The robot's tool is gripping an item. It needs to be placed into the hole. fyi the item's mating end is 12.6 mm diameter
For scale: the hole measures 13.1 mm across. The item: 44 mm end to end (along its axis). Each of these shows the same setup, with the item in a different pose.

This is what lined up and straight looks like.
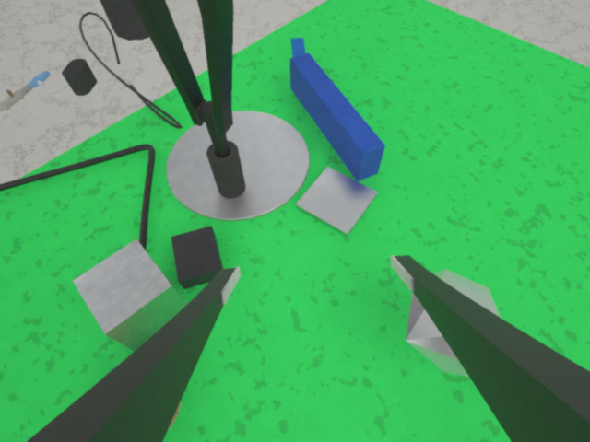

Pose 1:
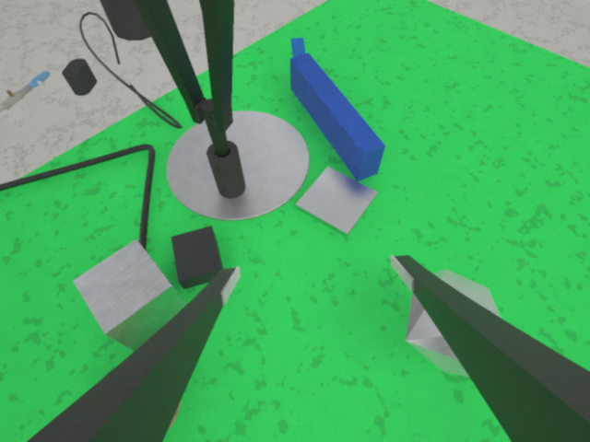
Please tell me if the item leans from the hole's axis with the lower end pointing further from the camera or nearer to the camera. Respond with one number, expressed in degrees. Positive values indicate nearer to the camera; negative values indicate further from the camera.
0

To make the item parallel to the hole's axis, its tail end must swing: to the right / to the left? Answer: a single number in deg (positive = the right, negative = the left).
0

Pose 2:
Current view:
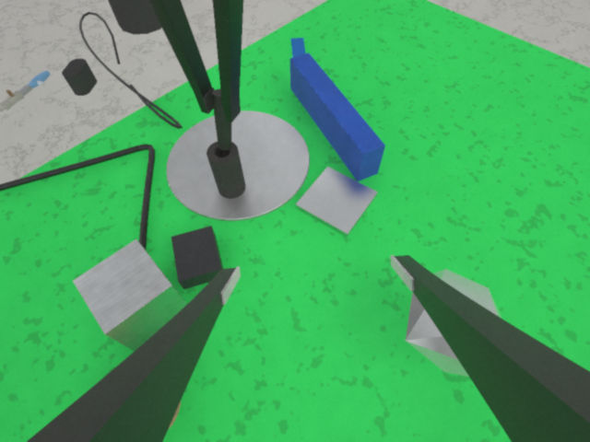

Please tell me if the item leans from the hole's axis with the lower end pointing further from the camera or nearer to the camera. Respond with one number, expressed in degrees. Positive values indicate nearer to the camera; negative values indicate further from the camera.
14

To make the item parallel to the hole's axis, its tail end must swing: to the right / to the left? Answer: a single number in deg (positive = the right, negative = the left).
-9

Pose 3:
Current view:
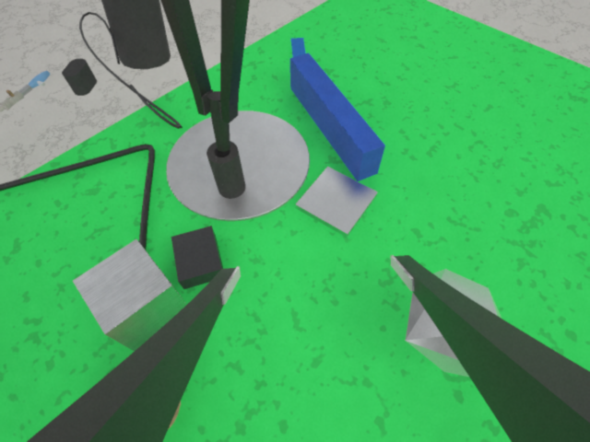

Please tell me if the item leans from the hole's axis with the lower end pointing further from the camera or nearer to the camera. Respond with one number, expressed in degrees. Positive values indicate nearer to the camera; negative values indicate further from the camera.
9

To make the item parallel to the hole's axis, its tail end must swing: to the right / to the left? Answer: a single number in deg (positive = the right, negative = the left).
-6

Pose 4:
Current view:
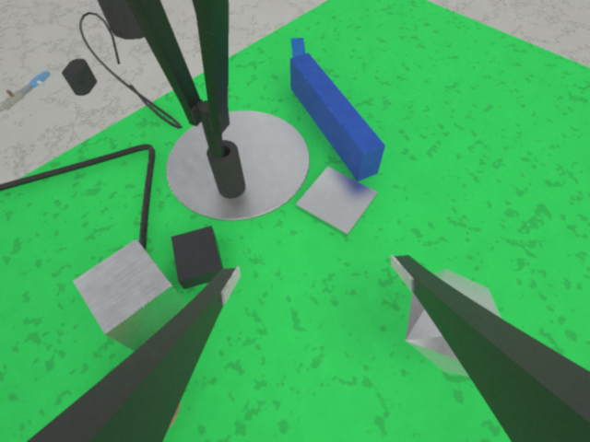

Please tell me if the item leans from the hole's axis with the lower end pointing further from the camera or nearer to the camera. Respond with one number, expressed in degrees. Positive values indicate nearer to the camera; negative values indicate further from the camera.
4

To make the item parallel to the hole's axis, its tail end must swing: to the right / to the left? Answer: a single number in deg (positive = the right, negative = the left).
-3

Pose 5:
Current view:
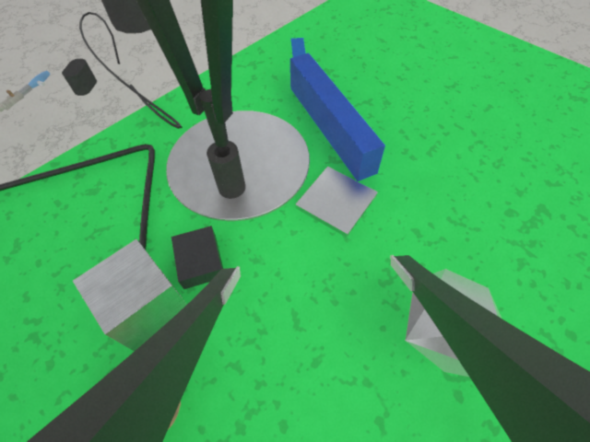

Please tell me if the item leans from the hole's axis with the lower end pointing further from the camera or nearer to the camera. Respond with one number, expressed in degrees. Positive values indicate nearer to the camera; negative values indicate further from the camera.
0

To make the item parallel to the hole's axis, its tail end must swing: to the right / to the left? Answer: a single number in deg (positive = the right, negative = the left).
0

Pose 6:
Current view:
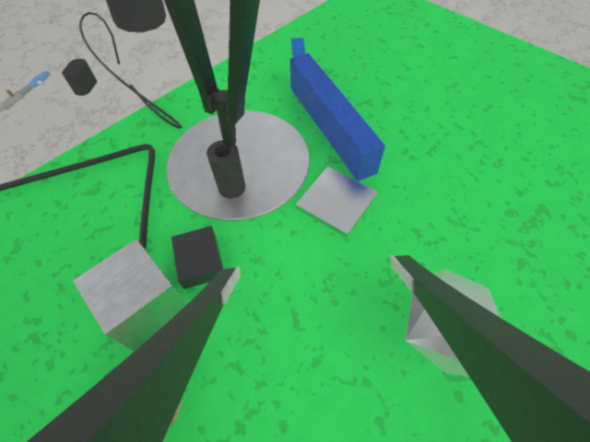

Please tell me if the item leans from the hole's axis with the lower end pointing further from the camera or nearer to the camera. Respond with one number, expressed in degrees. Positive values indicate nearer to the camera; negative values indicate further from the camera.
0

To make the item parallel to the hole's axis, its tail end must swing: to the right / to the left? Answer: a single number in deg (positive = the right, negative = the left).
-4

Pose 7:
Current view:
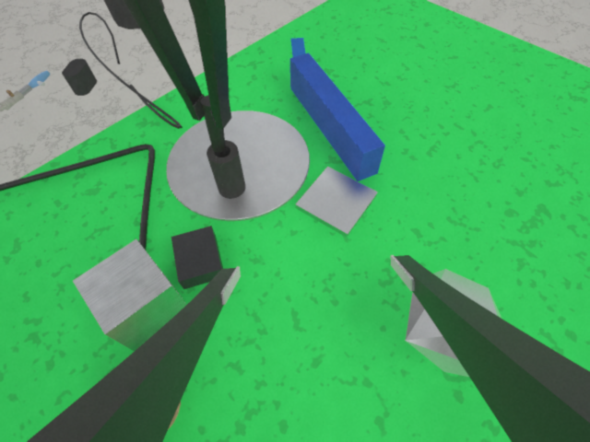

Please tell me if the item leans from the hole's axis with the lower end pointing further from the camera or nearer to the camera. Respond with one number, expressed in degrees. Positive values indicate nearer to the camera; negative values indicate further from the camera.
3

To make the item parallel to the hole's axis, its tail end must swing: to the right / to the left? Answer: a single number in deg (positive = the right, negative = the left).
-4
